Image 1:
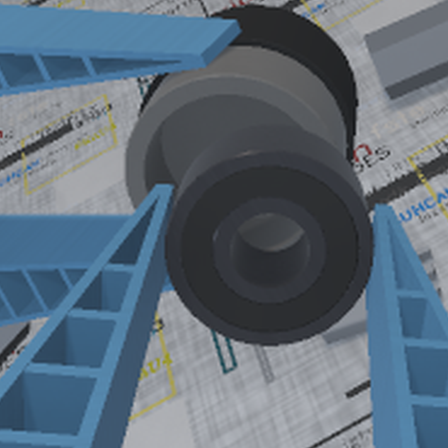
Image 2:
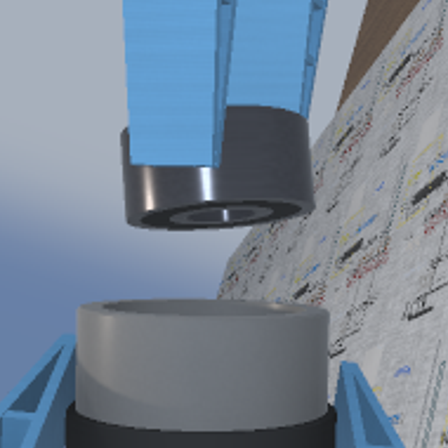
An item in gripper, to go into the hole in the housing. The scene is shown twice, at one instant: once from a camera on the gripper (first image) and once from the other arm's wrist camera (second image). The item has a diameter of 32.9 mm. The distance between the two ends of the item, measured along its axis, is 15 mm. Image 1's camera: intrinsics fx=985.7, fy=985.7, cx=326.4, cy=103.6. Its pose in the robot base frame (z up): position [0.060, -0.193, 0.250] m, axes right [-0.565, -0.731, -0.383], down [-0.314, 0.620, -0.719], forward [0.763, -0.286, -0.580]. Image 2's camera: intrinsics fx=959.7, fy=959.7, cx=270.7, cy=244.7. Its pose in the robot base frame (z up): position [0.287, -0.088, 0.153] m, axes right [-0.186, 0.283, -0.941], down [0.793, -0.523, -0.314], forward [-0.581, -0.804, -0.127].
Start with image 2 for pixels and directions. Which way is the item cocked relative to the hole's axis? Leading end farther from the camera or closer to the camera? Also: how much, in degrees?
Closer, 8 degrees

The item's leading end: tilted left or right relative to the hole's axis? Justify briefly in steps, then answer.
Leading end at [221, 215]
10 mm back along its center line: [216, 159]
If it were straight, that would be at [222, 158]
The difference has a component of 5.5 px left
At about 5.76 px/mm, that's 5.5 / 5.76 = 1.0 mm
Its back end leans asin(1.0 / 10) = 6° that way, so its leading end points right
=> Right

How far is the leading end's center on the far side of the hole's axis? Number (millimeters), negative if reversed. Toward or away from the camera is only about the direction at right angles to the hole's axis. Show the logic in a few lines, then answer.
Image 2: leading end at [221, 215], hole at [204, 307]
Image 1: leading end at [271, 216], hole at [232, 178]
Let g be the gap along the axis, d the offset away from image 2's camera, and s the offset to the right in image 2
s ≈ 2.5 mm
In image 2 it looks 15.9 mm out along the axis: 1.0 g + 0.08 d = 15.9
In image 1 it looks 8.3 mm across the axis (right is positive): 0.8 d + 0.61 s = 8.3
Solving: g = 15.2 mm, d = 8.5 mm
=> 8.5
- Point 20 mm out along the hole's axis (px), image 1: [215, 230]
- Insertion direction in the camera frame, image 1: [0.06, -0.37, 0.93]
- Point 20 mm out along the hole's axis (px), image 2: [207, 185]
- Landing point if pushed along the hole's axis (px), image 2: [219, 303]
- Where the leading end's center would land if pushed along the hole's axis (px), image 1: [280, 177]
